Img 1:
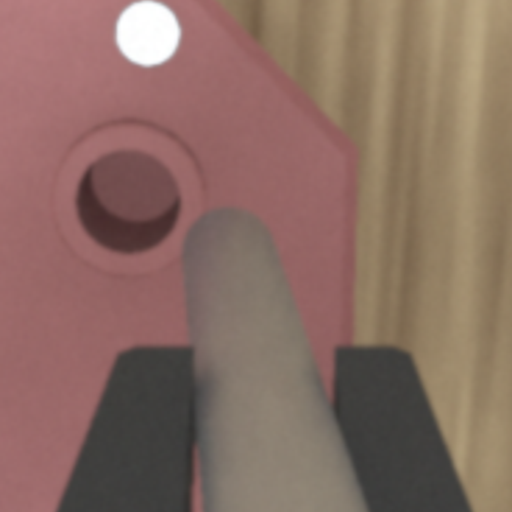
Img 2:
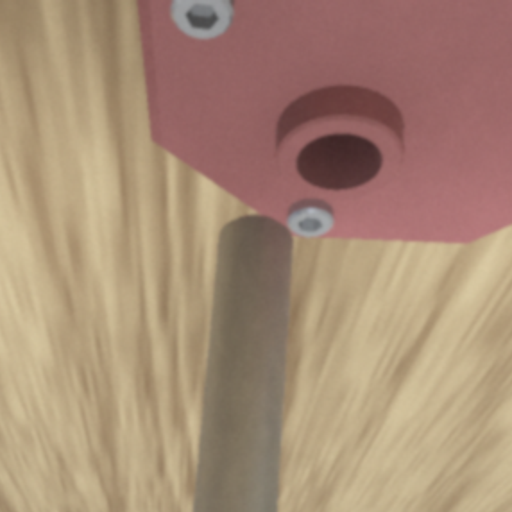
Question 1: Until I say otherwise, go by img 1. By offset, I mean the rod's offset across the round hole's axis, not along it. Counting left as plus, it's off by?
-9.6 mm
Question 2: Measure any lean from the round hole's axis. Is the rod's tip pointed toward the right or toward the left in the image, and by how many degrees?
Toward the left, 2°
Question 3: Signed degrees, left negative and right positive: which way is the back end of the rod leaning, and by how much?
+2°
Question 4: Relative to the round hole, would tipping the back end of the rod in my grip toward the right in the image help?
No
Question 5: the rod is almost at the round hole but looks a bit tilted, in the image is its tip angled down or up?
its tip is angled up.
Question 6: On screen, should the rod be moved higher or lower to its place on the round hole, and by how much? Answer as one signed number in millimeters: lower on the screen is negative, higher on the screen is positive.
+2.8 mm
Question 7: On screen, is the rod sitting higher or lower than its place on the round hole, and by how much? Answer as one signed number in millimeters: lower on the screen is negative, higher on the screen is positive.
-2.8 mm
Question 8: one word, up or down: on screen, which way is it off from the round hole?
down
